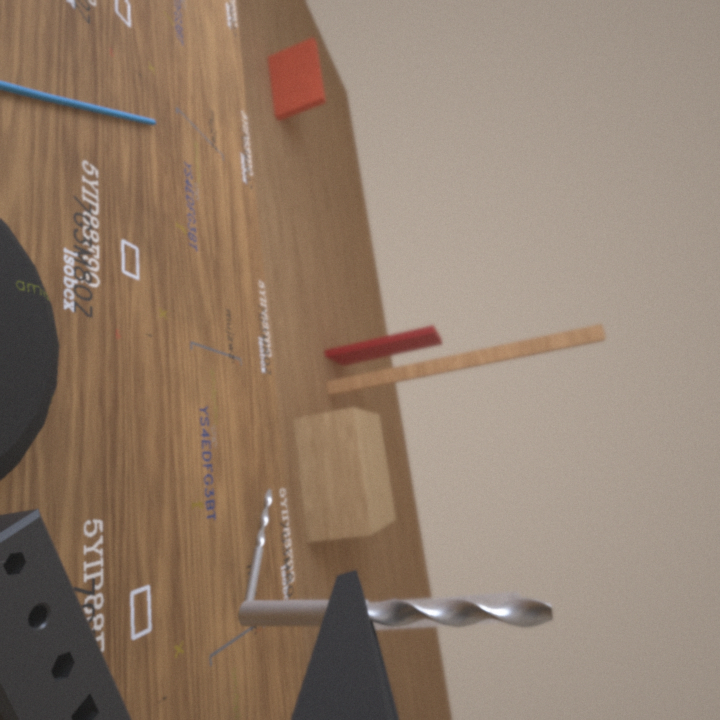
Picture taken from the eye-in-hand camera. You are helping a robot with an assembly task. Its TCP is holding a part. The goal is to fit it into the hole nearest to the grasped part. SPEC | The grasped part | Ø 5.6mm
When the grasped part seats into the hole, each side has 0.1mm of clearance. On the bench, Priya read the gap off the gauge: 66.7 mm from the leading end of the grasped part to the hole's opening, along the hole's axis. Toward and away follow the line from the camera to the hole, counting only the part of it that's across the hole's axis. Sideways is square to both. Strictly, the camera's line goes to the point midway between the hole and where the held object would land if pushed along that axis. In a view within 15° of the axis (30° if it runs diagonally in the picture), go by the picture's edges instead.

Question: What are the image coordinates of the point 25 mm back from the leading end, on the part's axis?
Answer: (337, 613)
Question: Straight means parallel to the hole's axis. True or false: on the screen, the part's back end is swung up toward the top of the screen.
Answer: False
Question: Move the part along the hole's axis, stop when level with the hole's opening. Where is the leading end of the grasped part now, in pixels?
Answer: (39, 627)
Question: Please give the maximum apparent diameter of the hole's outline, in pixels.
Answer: 25 px
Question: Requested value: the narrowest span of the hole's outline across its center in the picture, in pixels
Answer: 17 px
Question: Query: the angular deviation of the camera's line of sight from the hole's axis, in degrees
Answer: 40°
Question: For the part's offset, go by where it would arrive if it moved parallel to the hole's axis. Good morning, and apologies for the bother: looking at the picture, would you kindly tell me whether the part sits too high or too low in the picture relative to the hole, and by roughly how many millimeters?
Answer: Too low, by 3 mm
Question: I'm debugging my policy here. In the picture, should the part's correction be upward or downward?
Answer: Upward
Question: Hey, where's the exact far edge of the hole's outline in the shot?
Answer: (48, 615)
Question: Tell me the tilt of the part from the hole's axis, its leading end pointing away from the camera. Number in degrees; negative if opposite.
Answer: -2
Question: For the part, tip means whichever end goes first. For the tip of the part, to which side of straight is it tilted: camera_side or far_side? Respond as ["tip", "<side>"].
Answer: ["tip", "camera_side"]
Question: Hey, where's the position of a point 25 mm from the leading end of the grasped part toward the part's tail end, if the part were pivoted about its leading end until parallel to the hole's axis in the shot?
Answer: (335, 606)
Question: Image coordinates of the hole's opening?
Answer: (39, 616)
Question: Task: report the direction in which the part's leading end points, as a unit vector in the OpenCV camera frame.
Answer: [-0.96, 0.14, 0.25]
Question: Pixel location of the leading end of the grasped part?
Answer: (242, 613)
